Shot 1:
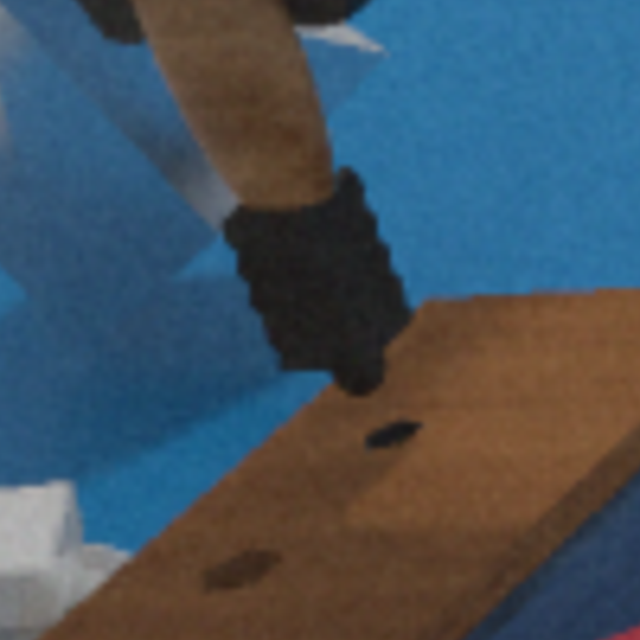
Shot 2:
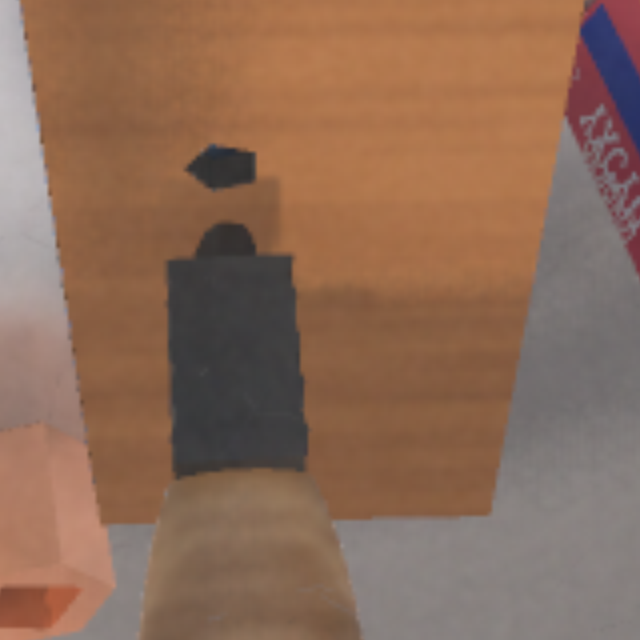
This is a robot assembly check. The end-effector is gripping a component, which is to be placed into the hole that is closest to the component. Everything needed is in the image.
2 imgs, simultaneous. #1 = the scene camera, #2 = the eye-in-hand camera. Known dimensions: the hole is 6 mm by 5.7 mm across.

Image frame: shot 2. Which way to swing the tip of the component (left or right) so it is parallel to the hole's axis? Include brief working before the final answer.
Tip at [226, 231]
30 mm back along its center line: [248, 614]
If it were straight, that would be at [230, 597]
The difference has a component of 18.0 px right
At about 14.57 px/mm, that's 18.0 / 14.57 = 1.2 mm
Its tail end leans asin(1.2 / 30) = 2° that way, so its tip points left
Answer: Right

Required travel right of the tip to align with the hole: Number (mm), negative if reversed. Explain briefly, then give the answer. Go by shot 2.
Tip at [226, 231], hole at [223, 167]
Gap along the axis ≈ 5.5 mm
Pushed straight in, it lands at [225, 177]
Its miss has a component of 2.0 px right
Scale that way ≈ 11.88 px/mm
Offset = 2.0 / 11.88 = 0.2 mm
Answer: -0.2

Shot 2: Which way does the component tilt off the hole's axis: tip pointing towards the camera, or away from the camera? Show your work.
If it were straight, the component would be seen about 54° from end-on
It's seen about 60° from end-on
Its tail end leans 60 - 54 = 6° away from the camera, so its tip points towards the camera
Answer: Towards

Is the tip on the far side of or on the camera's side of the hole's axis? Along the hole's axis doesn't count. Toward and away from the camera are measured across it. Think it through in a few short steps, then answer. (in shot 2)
Shot 2: tip at [226, 231], hole at [223, 167]
Shot 1: tip at [366, 387], hole at [391, 434]
Let g be the gap along the axis, d the offset away from shot 2's camera, and s the offset to the right in shot 2
s ≈ 0.2 mm
In shot 2 it looks 5.1 mm out along the axis: 0.79 g + 0.62 d = 5.1
In shot 1 it looks 4.8 mm out along the axis: 0.93 g - 0.27 d - 0.24 s = 4.8
Solving: g = 5.5 mm, d = 1.2 mm
Answer: Far side
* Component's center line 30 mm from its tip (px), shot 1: [250, 106]
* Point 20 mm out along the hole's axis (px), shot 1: [321, 239]
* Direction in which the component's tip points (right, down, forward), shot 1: [0.31, 0.79, 0.54]
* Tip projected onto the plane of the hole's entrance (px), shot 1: [385, 440]

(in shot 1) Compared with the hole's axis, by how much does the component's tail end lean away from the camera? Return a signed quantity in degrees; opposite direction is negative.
-6
